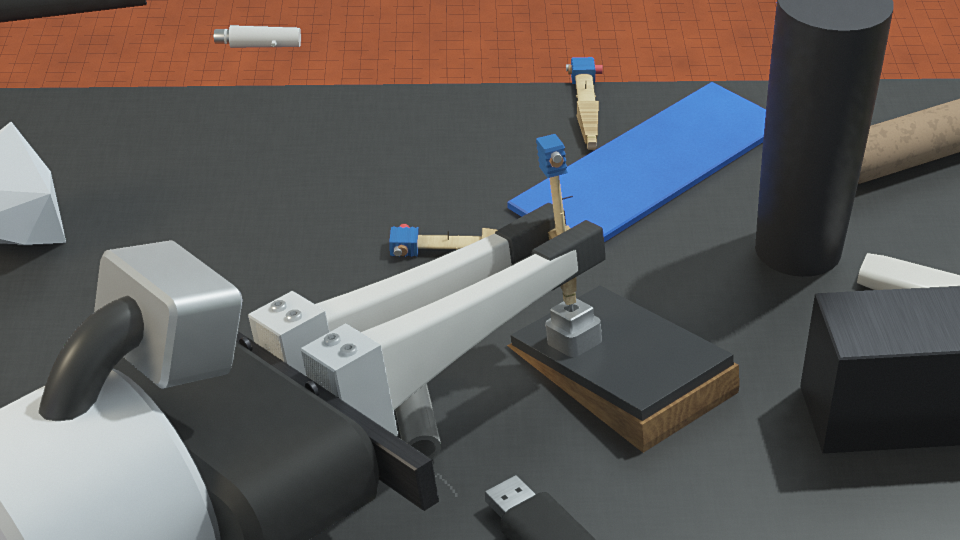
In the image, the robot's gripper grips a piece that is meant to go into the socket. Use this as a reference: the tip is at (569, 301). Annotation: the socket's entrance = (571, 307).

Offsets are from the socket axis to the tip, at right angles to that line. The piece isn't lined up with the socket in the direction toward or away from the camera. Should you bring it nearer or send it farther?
Nearer
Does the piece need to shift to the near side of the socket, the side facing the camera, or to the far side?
near
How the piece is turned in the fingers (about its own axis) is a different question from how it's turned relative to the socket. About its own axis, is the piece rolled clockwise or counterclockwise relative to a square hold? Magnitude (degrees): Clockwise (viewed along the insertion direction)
Hard to tell from this view: probably between 59.0° clockwise and 20.0° clockwise. I'd look again from closer, or from another side.
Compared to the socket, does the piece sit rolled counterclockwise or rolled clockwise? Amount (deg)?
Hard to tell from this view: probably between 53.0° clockwise and 14.0° clockwise. A closer look or another angle would help.
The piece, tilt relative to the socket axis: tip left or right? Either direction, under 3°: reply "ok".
ok
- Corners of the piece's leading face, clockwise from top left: (562, 300), (573, 297), (576, 302), (566, 305)
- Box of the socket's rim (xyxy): [563, 303, 579, 312]
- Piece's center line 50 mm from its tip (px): (553, 167)
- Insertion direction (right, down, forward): [0.11, 0.85, 0.52]
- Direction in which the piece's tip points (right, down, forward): [0.13, 0.86, 0.50]
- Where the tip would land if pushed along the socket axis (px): (570, 305)
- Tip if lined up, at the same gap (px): (571, 303)
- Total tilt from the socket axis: 2.1°
